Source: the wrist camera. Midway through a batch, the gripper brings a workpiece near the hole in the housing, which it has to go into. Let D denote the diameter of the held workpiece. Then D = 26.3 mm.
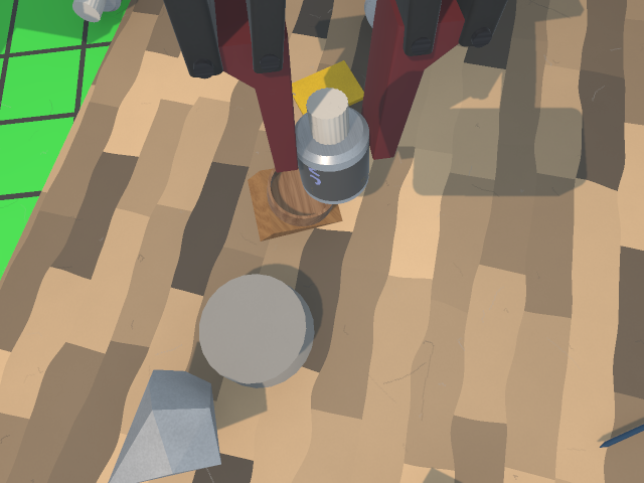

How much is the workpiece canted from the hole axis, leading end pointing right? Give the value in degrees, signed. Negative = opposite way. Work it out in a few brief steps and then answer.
Leading end at (335, 178)
30 mm back along its center line: (329, 126)
If it were straight, that would be at (349, 134)
The difference has a component of 21.0 px left
At about 3.02 px/mm, that's 21.0 / 3.02 = 7.0 mm
Its back end leans asin(7.0 / 30) = 13° that way, so its leading end points right
Answer: +13
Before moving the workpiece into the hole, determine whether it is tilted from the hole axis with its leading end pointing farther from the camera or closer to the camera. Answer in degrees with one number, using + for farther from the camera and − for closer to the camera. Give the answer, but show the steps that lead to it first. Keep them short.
If it were straight, the workpiece would be seen about 30° from end-on
It's seen about 35° from end-on
Its back end leans 35 - 30 = 5° farther from the camera, so its leading end points closer to the camera
Answer: -5
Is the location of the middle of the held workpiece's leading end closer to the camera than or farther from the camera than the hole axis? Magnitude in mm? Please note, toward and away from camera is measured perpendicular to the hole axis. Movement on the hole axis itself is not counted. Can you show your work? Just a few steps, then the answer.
Leading end at (335, 178), hole at (302, 186)
Gap along the axis ≈ 18.1 mm
Pushed straight in, it lands at (328, 198)
Its miss has a component of 5.4 px closer to the camera
Scale that way ≈ 2.05 px/mm
Offset = 5.4 / 2.05 = 2.6 mm
Answer: 2.6 mm closer
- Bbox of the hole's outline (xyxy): [270, 158, 333, 215]
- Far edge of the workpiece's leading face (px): (340, 156)
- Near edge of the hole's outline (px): (295, 214)
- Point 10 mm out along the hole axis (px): (304, 175)
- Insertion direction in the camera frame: [-0.12, 0.35, 0.93]
